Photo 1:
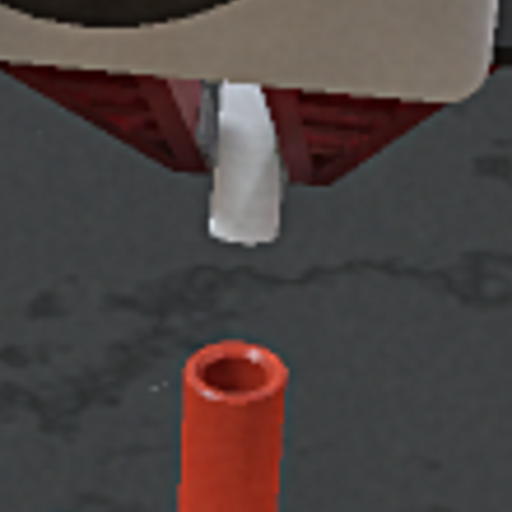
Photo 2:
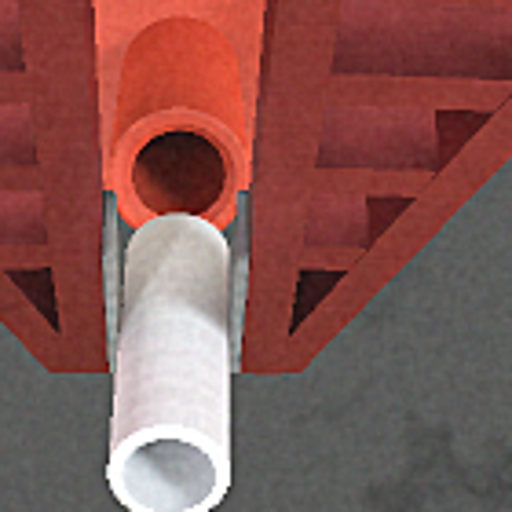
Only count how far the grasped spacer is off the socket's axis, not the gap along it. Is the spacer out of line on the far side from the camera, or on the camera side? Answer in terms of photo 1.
On the far side from the camera, 0.8 mm.
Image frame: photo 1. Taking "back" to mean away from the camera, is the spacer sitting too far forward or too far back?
too far back
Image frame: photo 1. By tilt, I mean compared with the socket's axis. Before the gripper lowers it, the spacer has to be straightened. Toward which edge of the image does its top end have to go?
Left
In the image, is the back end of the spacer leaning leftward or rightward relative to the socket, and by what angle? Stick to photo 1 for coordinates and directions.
Rightward, 2°
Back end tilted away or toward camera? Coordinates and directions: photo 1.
away
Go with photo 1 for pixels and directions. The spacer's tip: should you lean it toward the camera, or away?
away
